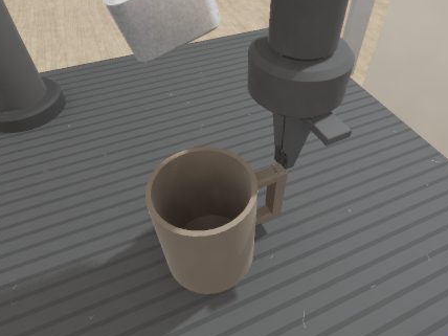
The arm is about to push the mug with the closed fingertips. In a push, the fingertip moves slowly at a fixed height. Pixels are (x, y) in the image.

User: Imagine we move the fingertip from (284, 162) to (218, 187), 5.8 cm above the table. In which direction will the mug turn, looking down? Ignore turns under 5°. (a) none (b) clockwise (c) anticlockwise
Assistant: c
